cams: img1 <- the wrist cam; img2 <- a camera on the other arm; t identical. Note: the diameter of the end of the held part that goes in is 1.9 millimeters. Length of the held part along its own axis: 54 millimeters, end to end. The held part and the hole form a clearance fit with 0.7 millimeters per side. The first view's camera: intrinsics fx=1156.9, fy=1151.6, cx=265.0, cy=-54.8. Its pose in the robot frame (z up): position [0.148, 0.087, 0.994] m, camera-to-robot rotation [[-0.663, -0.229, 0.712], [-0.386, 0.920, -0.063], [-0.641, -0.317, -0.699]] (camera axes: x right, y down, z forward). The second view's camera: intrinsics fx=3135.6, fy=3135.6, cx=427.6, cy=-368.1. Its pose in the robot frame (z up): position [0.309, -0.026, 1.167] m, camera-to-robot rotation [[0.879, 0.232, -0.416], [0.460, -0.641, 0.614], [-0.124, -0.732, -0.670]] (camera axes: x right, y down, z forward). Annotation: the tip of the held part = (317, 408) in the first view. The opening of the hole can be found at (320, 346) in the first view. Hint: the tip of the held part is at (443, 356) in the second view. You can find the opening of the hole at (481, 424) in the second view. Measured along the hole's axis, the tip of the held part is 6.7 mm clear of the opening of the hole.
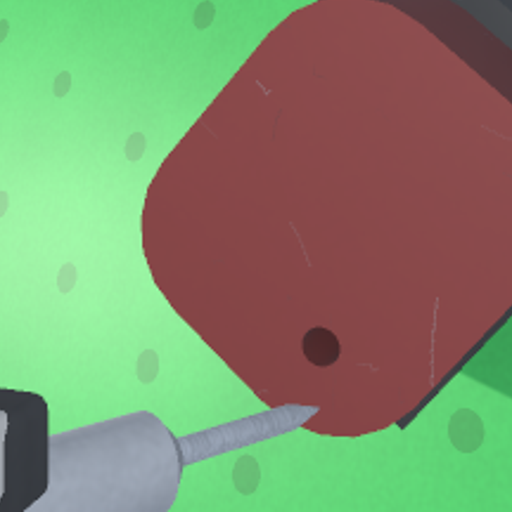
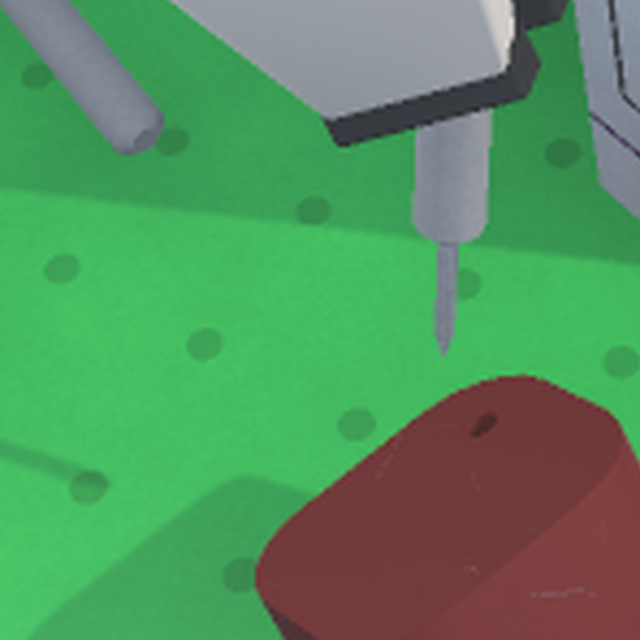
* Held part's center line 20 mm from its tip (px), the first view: (105, 475)
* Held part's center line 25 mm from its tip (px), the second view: (452, 146)
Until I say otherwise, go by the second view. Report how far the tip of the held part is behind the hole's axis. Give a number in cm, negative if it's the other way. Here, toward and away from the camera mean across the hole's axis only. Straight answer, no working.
+0.30
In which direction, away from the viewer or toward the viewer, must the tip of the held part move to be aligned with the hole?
Toward
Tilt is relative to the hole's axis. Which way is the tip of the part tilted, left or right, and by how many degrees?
Left, 23 degrees
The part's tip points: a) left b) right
a
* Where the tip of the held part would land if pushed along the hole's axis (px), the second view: (472, 411)
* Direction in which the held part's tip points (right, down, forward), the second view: [-0.03, 0.88, 0.48]
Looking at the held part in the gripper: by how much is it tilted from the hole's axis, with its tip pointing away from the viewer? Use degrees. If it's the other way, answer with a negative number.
+18
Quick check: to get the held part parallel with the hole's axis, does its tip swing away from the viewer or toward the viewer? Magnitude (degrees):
Toward, 18°
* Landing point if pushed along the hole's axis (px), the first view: (340, 378)
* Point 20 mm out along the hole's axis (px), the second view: (392, 254)
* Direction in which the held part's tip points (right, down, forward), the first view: [0.74, 0.05, 0.67]
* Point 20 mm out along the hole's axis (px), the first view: (236, 442)
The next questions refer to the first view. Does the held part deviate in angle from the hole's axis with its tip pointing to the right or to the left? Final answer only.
Right
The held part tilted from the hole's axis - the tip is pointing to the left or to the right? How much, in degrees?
Right, 28°
